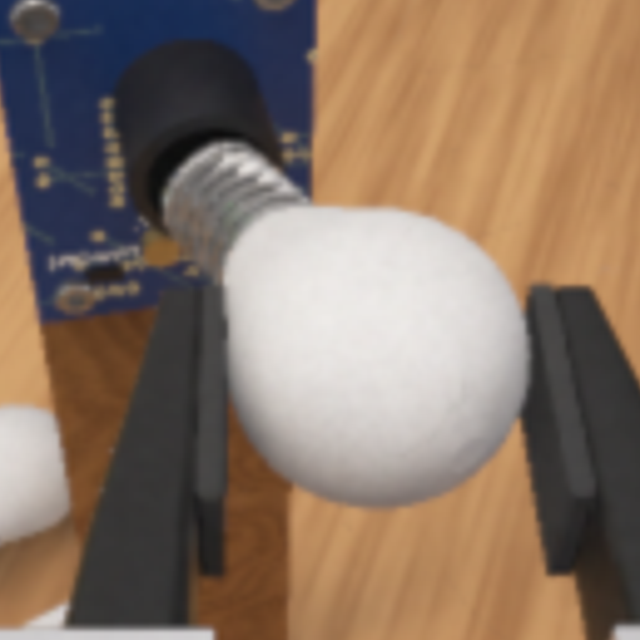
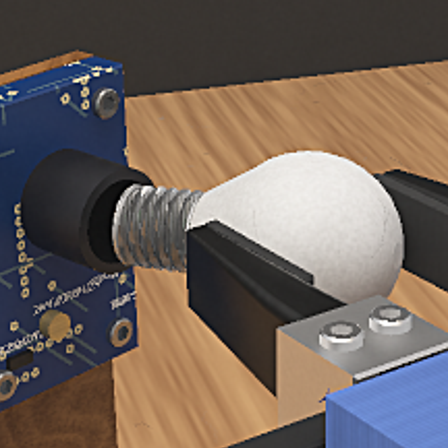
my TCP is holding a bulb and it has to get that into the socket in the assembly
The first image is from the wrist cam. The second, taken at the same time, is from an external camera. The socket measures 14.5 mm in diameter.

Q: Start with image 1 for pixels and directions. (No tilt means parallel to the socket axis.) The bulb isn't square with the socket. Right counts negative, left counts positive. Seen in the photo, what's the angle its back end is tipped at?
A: -20°
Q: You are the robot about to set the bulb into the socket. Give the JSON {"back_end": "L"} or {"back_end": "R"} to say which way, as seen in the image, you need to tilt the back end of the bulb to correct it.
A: {"back_end": "L"}
